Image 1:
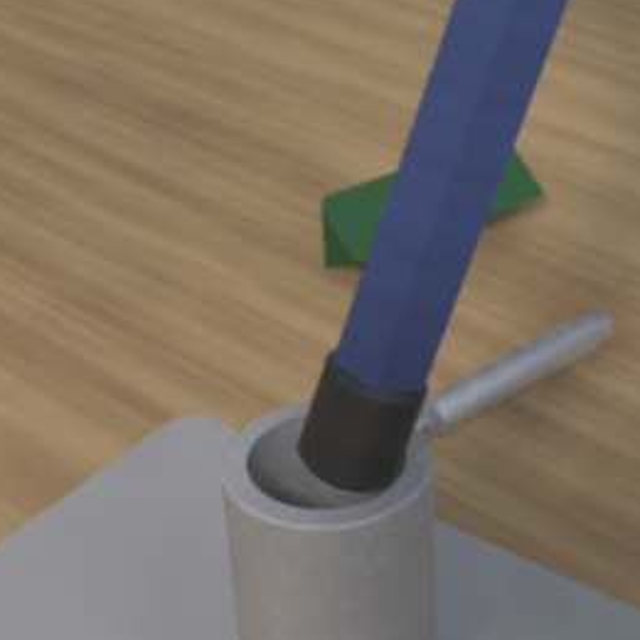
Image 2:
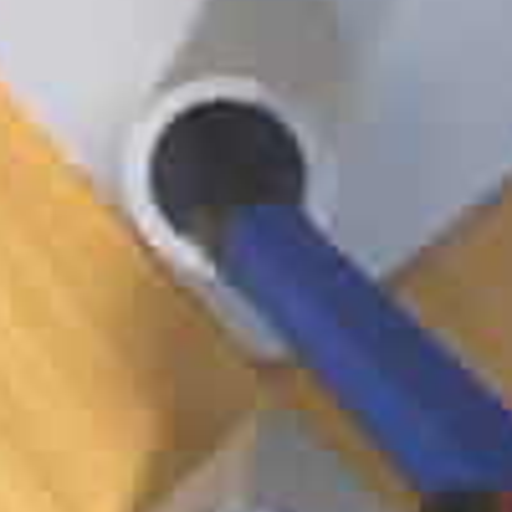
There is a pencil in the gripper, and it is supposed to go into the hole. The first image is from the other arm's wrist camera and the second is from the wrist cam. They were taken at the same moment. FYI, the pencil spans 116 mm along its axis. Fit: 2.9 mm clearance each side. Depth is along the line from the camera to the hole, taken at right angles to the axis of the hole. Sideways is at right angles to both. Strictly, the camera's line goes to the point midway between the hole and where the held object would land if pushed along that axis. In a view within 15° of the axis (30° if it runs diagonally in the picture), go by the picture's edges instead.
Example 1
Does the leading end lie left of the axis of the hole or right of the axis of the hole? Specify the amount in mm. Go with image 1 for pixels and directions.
Right, 1.6 mm

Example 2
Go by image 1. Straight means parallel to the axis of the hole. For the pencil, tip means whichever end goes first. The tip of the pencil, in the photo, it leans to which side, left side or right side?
left

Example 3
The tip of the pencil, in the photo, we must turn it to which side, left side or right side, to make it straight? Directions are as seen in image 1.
right

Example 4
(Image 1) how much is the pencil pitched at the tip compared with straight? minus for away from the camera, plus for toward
+5°

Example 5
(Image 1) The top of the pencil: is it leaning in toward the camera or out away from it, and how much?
Out away from the camera, 5 degrees

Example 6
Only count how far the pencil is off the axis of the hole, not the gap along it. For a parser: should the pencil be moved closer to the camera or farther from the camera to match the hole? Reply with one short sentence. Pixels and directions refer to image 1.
It should be moved farther from the camera.
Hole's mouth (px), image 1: [326, 458]
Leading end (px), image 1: [344, 467]
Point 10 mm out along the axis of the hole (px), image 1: [321, 374]
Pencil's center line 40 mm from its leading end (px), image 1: [480, 83]
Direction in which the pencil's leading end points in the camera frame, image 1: [-0.31, 0.83, 0.46]
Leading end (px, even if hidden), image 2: [237, 217]
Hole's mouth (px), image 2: [226, 176]
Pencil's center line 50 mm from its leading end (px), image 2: [393, 380]
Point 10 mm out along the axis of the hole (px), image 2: [214, 205]
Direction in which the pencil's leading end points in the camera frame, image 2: [-0.25, -0.22, 0.94]
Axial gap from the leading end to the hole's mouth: 1.5 mm
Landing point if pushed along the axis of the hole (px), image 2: [238, 212]
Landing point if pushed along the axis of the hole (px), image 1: [344, 480]
